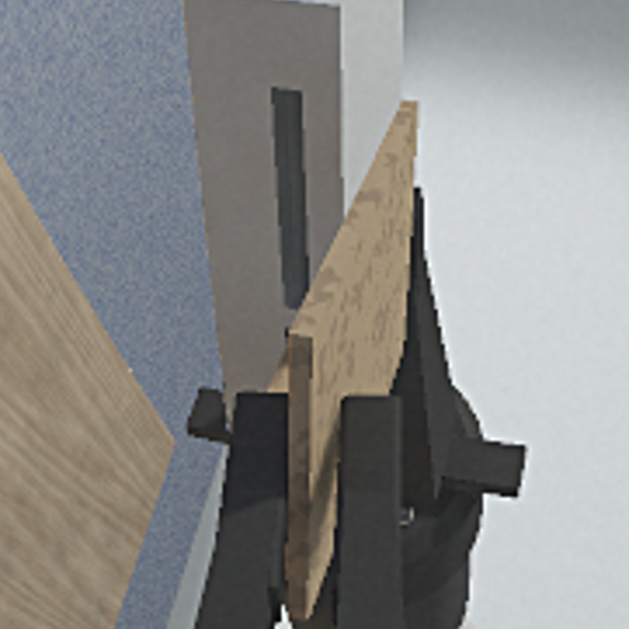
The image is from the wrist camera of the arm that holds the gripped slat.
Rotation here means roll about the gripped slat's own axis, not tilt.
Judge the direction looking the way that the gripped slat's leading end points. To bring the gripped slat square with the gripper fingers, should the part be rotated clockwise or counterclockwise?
Counterclockwise
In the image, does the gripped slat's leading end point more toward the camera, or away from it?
Away
